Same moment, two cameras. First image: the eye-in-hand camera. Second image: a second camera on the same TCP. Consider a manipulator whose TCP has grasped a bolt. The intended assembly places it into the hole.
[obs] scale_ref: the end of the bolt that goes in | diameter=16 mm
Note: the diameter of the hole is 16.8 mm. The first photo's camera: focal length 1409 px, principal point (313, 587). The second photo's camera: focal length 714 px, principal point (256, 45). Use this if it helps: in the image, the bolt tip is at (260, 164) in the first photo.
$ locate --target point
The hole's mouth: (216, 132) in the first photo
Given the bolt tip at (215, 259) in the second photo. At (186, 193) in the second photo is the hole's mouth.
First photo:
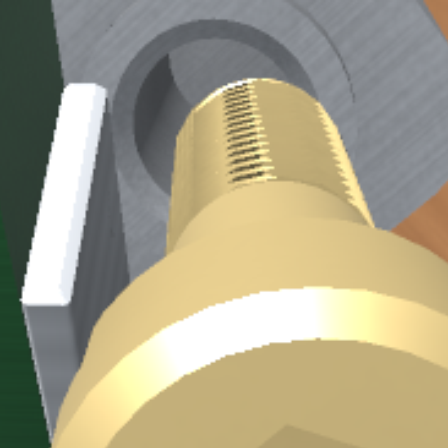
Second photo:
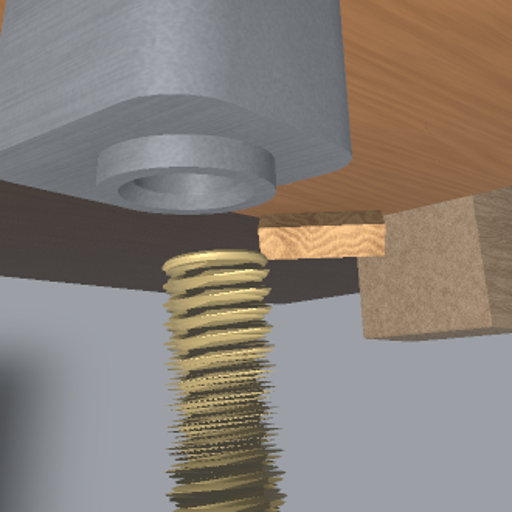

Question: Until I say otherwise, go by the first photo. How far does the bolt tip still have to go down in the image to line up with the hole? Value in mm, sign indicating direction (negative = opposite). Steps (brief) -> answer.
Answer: Tip at (260, 164), hole at (216, 132)
Gap along the axis ≈ 9.8 mm
Pushed straight in, it lands at (262, 141)
Its miss has a component of 9.1 px down in the image
Scale that way ≈ 10.47 px/mm
Offset = 9.1 / 10.47 = 0.9 mm
Answer: -0.9
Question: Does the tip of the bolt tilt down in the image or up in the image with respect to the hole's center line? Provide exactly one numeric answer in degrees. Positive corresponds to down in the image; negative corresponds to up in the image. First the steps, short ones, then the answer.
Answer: Tip at (260, 164)
50 mm back along its center line: (285, 351)
If it were straight, that would be at (239, 352)
The difference has a component of 0.3 px up in the image
At about 15.53 px/mm, that's 0.3 / 15.53 = 0.0 mm
Its back end leans asin(0.0 / 50) = 0° that way
Answer: 0
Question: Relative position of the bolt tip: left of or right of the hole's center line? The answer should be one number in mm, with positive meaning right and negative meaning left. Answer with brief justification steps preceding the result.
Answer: Tip at (260, 164), hole at (216, 132)
Gap along the axis ≈ 9.8 mm
Pushed straight in, it lands at (262, 141)
Its miss has a component of 45.5 px right
Scale that way ≈ 10.19 px/mm
Offset = 45.5 / 10.19 = 4.5 mm
Answer: 4.5
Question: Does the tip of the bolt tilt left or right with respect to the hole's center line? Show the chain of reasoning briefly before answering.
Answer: Tip at (260, 164)
50 mm back along its center line: (285, 351)
If it were straight, that would be at (239, 352)
The difference has a component of 46.1 px right
At about 16.3 px/mm, that's 46.1 / 16.3 = 2.8 mm
Its back end leans asin(2.8 / 50) = 3° that way, so its tip points left
Answer: Left
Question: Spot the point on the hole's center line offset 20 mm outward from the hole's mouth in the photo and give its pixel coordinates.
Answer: (204, 181)
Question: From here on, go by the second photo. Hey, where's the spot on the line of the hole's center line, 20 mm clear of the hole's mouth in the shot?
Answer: (182, 333)
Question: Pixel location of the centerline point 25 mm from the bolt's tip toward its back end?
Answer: (224, 453)
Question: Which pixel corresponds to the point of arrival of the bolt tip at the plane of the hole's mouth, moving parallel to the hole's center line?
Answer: (216, 194)
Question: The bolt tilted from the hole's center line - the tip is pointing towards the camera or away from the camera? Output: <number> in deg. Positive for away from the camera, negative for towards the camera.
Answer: 0
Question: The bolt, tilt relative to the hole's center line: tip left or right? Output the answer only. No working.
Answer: Left
